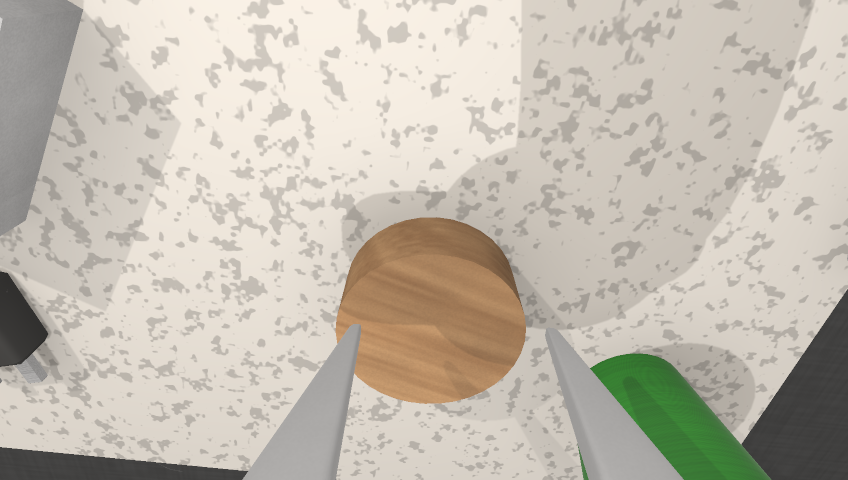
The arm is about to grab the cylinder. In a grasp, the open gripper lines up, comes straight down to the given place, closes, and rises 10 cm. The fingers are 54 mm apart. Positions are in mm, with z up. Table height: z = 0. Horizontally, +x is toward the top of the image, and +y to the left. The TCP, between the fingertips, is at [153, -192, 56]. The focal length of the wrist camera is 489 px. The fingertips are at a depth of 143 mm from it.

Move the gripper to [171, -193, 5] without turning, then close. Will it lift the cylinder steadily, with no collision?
No
